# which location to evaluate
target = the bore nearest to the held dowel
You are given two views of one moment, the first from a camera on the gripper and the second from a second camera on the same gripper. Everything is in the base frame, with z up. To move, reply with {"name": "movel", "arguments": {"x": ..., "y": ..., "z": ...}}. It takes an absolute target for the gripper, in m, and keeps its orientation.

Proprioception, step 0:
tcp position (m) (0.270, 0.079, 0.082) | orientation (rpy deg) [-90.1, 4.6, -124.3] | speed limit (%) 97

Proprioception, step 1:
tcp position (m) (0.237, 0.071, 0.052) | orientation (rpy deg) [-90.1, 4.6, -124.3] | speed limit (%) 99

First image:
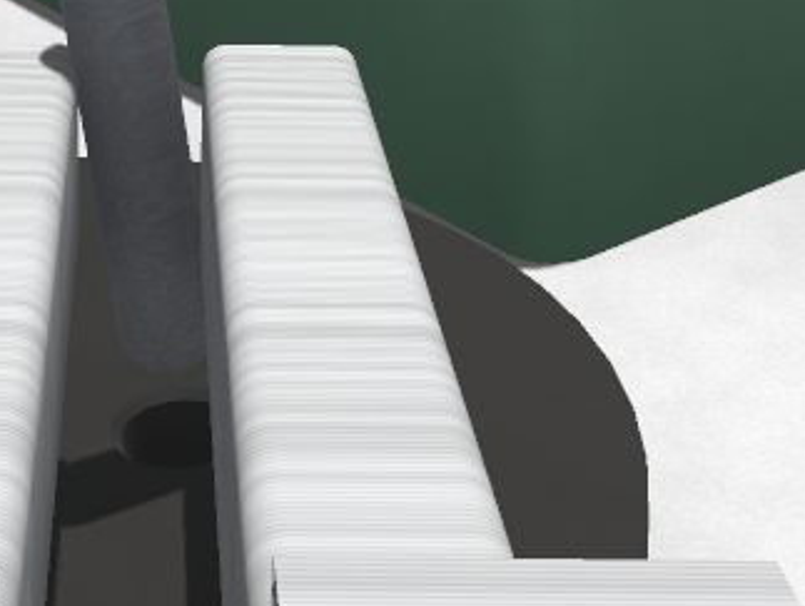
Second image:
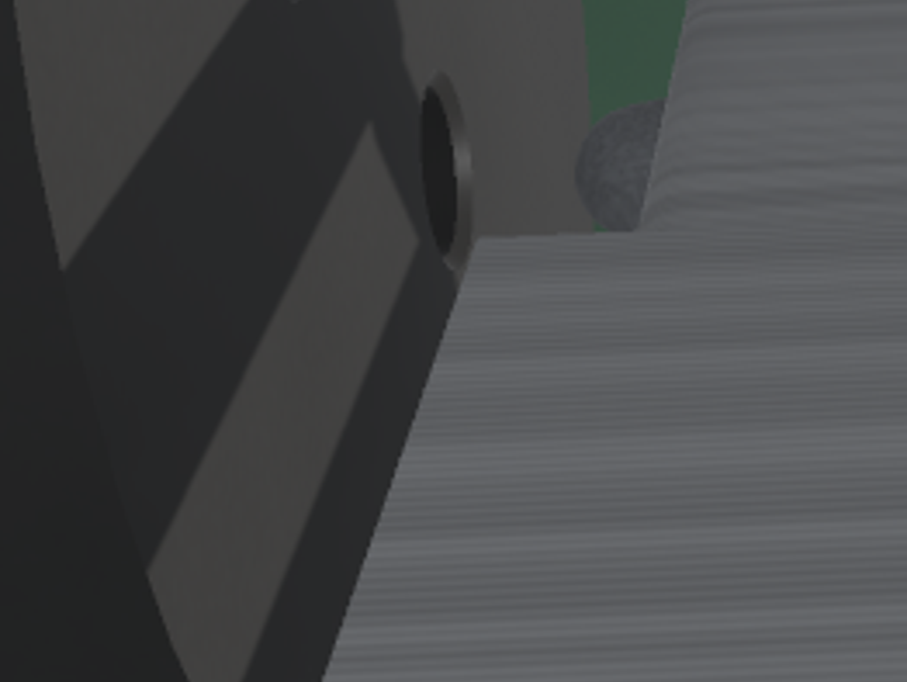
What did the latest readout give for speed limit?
99%

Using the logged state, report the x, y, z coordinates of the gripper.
(0.237, 0.071, 0.052)

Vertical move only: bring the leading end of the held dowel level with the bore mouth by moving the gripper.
{"name": "movel", "arguments": {"x": 0.237, "y": 0.071, "z": 0.042}}

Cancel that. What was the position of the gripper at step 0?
(0.270, 0.079, 0.082)
